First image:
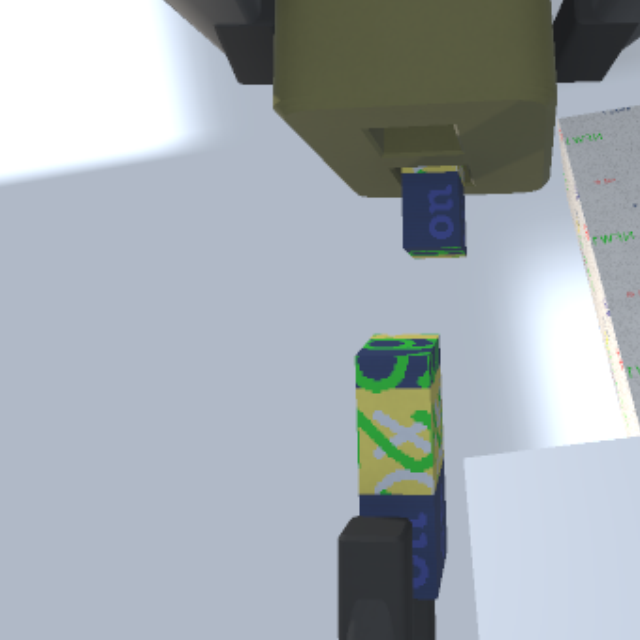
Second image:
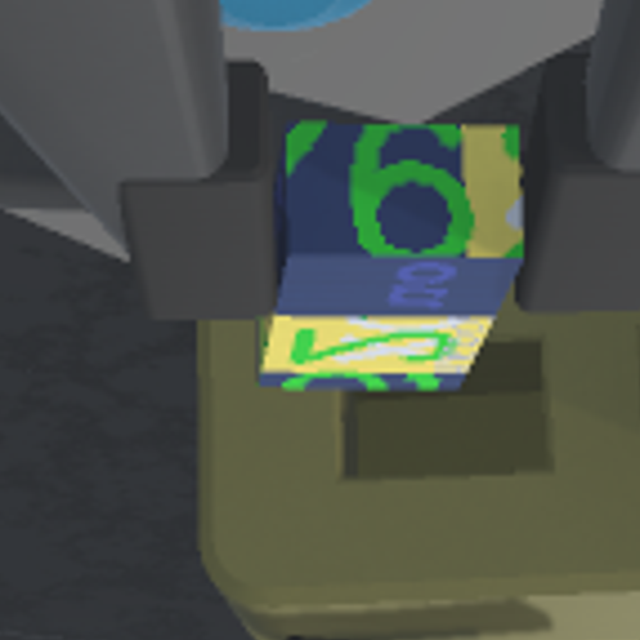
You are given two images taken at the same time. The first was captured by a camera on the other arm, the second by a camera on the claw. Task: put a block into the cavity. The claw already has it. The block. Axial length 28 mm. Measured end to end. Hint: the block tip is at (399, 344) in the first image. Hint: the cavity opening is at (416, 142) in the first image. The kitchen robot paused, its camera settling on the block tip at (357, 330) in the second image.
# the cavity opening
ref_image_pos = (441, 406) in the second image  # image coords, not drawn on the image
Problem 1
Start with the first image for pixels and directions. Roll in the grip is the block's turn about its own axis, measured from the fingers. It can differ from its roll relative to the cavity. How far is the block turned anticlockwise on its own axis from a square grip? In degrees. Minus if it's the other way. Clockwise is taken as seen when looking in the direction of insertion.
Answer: 0.0
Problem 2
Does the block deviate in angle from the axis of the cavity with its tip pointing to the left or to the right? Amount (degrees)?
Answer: Left, 0.8°
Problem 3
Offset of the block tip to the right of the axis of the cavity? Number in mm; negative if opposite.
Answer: -3
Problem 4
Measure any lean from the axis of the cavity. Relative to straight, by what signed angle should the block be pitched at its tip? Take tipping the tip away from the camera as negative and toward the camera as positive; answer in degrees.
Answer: -11.8°
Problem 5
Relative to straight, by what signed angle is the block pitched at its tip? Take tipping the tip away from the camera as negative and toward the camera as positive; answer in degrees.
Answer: +11.8°
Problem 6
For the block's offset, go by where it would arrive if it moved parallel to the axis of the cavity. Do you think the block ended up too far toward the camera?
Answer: Yes
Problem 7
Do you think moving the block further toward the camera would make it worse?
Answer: Yes
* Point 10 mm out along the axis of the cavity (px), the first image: (417, 213)
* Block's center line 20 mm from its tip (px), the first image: (404, 507)
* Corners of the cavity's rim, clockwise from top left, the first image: (365, 129), (452, 125), (461, 153), (384, 157)
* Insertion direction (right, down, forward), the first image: [-0.01, -0.96, 0.30]
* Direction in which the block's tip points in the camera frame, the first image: [-0.03, -1.00, 0.09]
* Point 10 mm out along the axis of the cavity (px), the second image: (433, 370)
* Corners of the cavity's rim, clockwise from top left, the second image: (338, 348), (540, 337), (547, 466), (342, 476)
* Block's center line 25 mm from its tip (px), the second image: (399, 206)
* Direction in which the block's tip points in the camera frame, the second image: [-0.09, 0.34, 0.94]
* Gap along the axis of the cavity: 27 mm
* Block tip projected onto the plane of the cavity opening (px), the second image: (388, 434)
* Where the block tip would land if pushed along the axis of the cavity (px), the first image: (396, 135)
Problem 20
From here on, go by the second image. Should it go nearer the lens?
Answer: No
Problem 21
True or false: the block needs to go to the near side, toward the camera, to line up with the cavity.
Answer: False
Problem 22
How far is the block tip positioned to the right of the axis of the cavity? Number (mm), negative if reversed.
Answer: -5
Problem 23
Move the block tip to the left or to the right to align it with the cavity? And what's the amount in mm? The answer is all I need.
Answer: Right, 5 mm
